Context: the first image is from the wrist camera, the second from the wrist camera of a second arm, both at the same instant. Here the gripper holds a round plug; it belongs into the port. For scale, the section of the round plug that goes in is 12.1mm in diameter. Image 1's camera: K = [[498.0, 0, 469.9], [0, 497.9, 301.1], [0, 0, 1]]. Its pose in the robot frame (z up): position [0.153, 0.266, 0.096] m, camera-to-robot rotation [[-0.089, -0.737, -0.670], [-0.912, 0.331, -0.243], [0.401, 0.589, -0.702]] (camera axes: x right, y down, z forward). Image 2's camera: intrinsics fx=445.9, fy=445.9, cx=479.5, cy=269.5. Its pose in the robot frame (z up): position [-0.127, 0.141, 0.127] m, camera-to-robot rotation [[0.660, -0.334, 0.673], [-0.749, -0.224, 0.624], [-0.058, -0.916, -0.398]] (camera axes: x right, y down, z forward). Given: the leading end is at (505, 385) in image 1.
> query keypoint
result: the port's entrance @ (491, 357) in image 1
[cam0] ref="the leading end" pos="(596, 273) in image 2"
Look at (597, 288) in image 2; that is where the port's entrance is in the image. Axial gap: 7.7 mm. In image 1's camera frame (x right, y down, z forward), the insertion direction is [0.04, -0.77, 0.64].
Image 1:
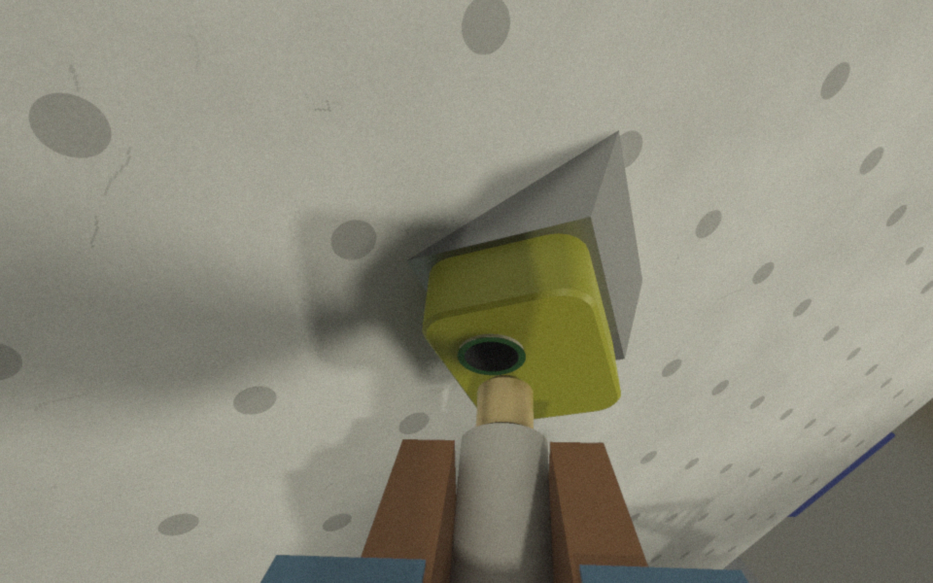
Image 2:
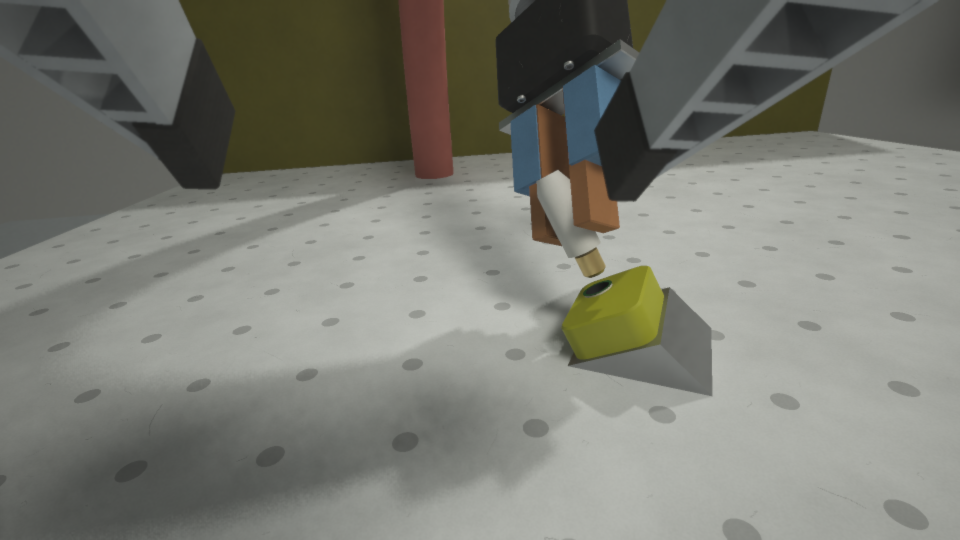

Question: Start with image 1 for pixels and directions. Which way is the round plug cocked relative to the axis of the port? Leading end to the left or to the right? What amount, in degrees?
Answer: 1.3° right
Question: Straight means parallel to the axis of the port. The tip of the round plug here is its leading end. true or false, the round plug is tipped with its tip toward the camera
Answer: false
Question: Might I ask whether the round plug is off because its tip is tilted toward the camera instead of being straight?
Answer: No
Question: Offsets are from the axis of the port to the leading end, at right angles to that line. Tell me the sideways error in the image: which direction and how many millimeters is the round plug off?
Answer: Right, 3.2 mm
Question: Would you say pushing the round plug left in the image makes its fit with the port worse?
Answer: No
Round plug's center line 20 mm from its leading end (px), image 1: (503, 472)
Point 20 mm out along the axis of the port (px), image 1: (490, 437)
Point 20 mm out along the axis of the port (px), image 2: (580, 254)
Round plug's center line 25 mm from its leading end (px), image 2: (574, 230)
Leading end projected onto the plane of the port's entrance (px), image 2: (602, 286)
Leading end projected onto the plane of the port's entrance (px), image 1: (505, 356)
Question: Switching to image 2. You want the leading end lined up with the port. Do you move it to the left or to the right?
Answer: Left
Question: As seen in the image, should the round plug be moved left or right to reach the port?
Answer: Left
